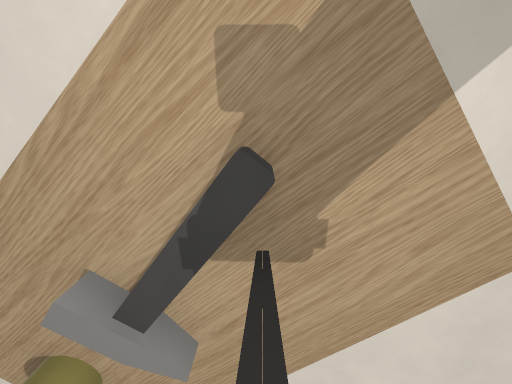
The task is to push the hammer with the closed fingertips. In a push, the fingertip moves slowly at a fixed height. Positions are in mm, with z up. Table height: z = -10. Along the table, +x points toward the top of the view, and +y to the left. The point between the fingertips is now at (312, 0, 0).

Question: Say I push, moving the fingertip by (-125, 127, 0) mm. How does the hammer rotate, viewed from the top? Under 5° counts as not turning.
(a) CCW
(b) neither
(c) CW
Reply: c

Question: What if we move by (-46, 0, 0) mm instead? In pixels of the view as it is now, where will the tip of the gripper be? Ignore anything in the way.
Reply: (262, 299)
